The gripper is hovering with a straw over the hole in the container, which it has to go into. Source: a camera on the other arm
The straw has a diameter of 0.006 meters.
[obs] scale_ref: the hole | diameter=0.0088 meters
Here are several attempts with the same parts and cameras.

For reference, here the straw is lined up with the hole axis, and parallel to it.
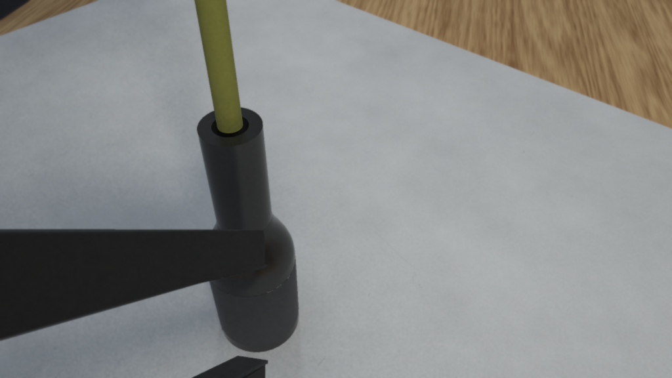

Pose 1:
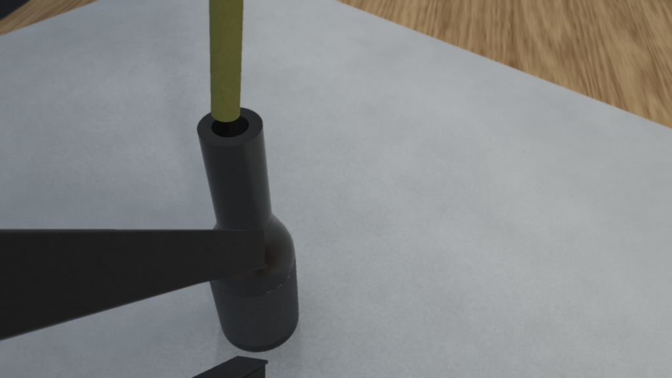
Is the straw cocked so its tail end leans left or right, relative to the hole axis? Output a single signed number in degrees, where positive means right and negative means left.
8
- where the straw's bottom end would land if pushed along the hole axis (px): x=231, y=148
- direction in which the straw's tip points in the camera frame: [-0.16, 0.70, 0.70]

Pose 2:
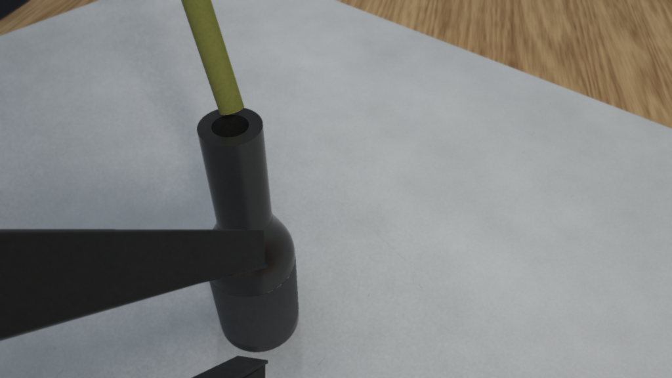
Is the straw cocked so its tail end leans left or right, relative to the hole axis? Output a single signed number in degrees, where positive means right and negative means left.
-9
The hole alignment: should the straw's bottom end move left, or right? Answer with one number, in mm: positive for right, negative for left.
-1.0
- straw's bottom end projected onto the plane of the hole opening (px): x=233, y=117
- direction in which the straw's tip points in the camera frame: [0.20, 0.85, 0.49]

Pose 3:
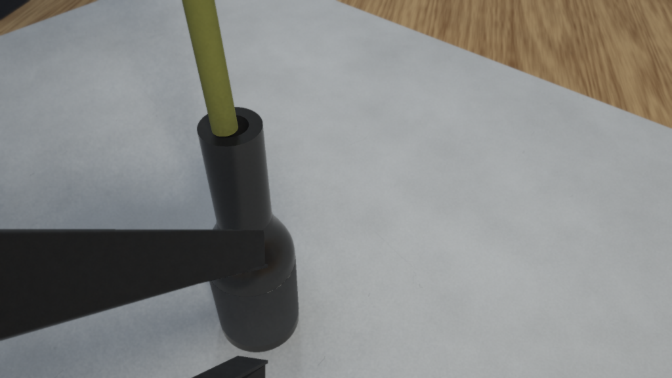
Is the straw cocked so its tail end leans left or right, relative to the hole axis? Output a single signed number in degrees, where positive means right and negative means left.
-2
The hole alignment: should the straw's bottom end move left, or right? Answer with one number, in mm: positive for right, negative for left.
1.3
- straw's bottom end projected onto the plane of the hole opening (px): x=225, y=134
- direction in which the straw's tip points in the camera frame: [0.02, 0.73, 0.68]
